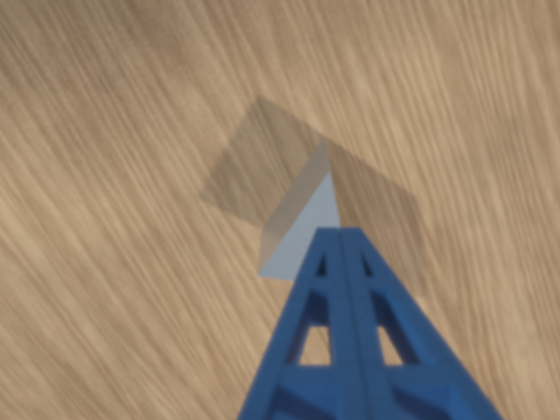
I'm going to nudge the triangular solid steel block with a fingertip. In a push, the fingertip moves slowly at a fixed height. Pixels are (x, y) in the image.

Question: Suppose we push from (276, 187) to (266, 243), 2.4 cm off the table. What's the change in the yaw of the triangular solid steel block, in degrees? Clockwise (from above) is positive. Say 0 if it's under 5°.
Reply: -12
